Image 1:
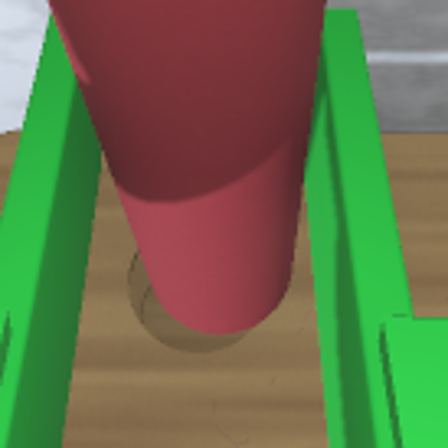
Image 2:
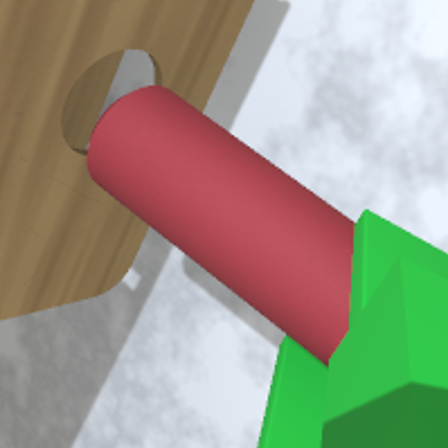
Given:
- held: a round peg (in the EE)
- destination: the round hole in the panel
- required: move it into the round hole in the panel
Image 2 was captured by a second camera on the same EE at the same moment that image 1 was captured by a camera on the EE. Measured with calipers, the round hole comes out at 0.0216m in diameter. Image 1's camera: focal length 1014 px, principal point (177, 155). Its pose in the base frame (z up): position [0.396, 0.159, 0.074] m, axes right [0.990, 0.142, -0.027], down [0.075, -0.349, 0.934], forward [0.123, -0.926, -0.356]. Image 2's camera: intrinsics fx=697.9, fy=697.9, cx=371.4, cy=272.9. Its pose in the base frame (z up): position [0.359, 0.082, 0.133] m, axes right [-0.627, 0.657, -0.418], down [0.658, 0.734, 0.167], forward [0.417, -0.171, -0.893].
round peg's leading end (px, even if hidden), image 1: (220, 266)
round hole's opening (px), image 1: (198, 282)
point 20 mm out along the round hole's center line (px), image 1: (195, 246)
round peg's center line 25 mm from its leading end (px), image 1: (214, 212)
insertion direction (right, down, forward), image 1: [0.04, 0.36, 0.93]
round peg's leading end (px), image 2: (128, 132)
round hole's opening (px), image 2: (114, 104)
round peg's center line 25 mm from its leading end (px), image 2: (231, 210)
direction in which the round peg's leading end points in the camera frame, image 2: [-0.78, -0.58, 0.24]
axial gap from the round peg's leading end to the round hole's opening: 3.8 mm
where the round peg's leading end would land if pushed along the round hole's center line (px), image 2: (114, 121)
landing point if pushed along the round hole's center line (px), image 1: (220, 273)
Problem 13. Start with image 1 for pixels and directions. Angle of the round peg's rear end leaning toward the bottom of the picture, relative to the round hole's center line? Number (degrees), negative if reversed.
-1
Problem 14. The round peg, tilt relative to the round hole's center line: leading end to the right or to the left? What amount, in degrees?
2° right
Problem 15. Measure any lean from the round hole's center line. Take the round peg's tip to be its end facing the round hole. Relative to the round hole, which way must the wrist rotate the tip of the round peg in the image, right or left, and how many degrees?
Left, 2 degrees
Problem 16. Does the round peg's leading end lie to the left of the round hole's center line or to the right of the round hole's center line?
right
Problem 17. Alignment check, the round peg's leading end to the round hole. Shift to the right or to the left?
left
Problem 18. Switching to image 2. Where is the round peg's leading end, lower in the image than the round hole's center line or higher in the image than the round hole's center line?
lower
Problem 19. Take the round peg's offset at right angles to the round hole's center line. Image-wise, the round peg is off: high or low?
Low
